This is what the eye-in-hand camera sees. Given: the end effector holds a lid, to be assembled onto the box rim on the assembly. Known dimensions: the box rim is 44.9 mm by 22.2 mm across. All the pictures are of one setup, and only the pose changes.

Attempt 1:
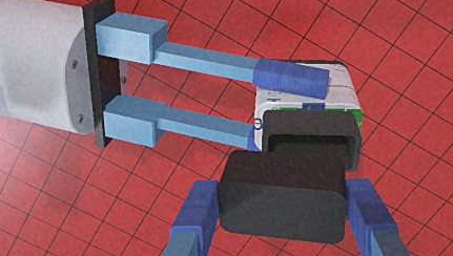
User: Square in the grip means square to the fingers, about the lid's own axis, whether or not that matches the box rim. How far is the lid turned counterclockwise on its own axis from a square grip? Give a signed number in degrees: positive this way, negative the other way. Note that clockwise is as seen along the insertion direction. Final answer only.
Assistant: 0
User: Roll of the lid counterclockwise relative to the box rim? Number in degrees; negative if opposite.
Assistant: 2
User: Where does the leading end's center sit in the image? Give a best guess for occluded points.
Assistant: (285, 177)
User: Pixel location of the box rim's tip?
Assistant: (310, 152)
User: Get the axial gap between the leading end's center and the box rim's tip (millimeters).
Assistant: 15 mm

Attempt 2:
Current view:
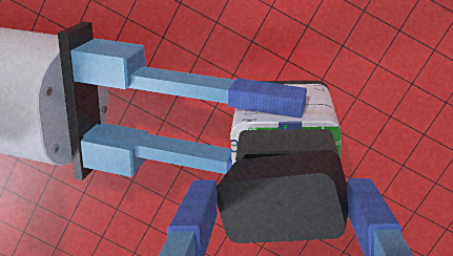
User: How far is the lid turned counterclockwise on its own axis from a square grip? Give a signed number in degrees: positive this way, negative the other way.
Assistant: 14
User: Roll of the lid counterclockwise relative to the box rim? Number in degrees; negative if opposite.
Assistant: 15
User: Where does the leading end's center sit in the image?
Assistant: (288, 183)
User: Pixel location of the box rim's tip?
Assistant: (287, 172)
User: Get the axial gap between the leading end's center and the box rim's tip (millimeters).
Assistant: 7 mm

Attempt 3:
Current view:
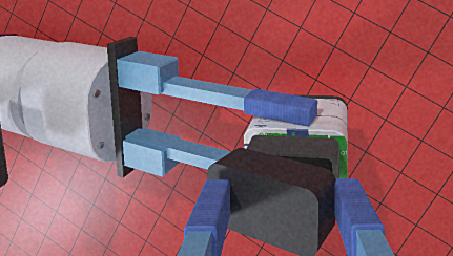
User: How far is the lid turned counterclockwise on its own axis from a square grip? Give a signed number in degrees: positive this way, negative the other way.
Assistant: -2
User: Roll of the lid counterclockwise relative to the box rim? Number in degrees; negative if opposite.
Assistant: -2
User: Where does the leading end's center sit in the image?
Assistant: (281, 186)
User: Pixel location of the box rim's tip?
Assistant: (289, 175)
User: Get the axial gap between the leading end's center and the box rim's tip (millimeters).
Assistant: 19 mm

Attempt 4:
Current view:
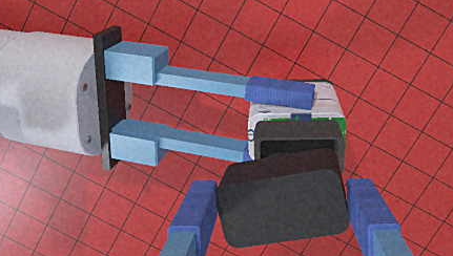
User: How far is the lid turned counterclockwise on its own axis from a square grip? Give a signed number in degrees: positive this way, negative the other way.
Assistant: 12
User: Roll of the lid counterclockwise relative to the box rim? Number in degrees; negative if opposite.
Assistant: 12
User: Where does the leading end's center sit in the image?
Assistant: (284, 184)
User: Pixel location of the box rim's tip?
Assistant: (299, 157)
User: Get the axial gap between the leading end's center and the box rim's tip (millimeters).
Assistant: 29 mm

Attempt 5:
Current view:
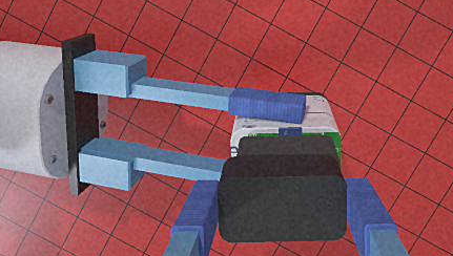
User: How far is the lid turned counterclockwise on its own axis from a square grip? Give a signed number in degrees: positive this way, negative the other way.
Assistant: 0
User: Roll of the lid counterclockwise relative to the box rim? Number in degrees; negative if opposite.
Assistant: 0
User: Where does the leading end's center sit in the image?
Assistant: (280, 184)
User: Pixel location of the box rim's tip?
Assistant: (287, 177)
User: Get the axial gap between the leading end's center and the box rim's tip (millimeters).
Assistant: 5 mm

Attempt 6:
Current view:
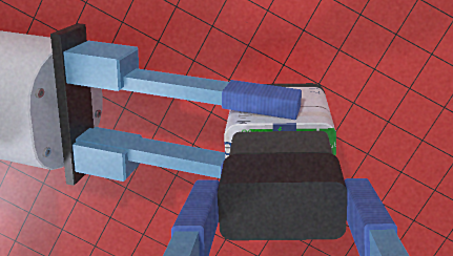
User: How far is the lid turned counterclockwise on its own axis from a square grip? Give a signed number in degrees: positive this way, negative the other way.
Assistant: 0
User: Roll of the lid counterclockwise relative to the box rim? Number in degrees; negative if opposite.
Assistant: 0
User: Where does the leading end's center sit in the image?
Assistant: (281, 180)
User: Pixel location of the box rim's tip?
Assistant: (281, 174)
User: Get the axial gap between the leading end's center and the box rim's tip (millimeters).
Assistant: 4 mm

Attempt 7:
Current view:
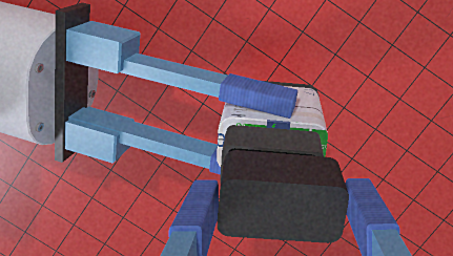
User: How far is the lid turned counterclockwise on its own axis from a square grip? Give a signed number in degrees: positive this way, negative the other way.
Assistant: -7
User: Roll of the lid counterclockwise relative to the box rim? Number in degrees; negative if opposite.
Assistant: -1
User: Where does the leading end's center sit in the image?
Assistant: (279, 179)
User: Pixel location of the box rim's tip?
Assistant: (271, 170)
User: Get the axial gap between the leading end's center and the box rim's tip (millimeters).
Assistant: 8 mm

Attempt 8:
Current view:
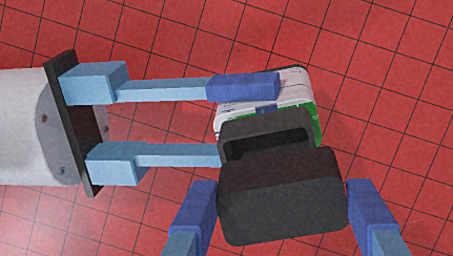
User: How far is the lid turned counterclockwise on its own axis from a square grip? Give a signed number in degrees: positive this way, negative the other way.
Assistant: 9
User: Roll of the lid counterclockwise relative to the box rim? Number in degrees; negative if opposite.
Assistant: -2
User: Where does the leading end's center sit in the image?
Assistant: (280, 178)
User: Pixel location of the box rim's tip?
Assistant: (267, 152)
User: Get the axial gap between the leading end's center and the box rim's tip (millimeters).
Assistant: 17 mm
